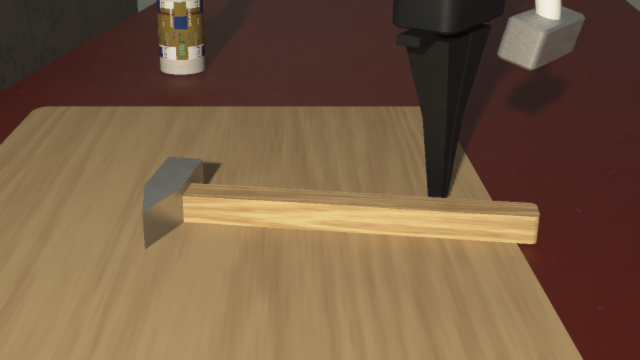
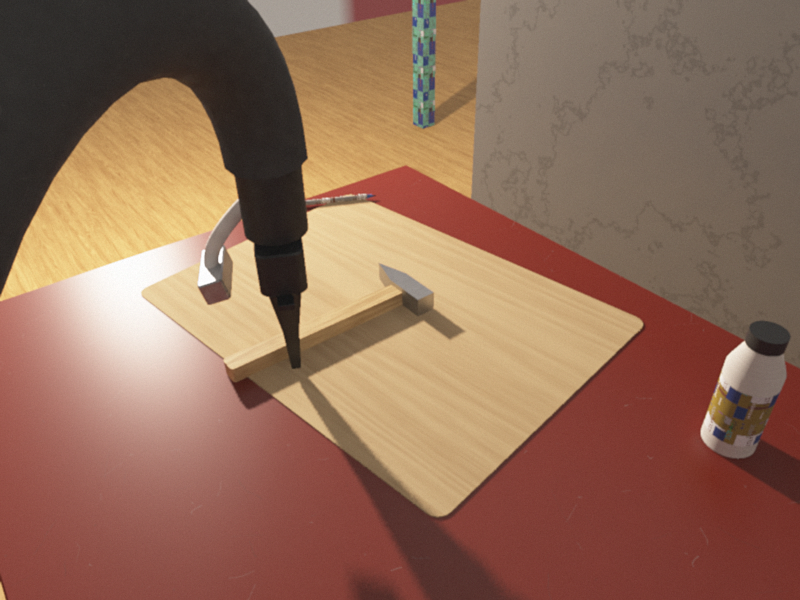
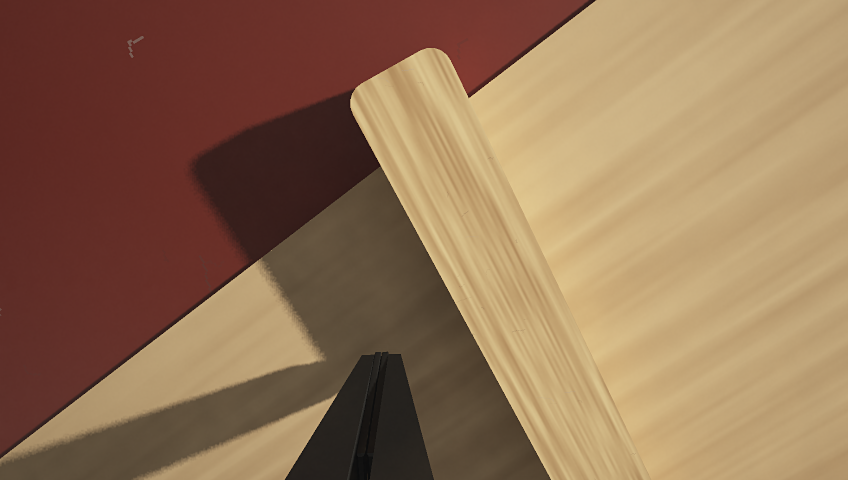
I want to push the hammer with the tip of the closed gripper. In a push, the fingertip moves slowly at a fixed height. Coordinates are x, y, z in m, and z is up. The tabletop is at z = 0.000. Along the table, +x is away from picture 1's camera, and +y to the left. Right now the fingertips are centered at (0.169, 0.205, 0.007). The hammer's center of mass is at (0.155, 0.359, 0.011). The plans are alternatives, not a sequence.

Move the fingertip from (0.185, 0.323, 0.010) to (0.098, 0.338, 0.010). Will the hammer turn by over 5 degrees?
Yes.

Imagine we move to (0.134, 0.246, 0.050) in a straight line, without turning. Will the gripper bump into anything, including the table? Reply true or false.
false

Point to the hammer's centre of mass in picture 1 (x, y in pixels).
(195, 197)

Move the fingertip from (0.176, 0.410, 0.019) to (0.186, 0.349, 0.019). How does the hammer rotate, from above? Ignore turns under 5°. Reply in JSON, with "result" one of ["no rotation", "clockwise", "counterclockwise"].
{"result": "clockwise"}

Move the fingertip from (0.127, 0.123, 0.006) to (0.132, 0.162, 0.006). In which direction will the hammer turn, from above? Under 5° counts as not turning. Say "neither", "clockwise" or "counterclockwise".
neither

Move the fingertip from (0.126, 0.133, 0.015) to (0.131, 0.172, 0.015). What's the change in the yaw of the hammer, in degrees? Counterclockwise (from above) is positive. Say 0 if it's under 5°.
0

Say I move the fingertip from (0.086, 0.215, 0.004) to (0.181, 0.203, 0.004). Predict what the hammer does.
It slides, and turns counterclockwise by about 25° (seen from above).

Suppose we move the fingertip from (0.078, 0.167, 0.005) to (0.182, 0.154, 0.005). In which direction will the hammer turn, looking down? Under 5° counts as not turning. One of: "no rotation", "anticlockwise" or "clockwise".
anticlockwise
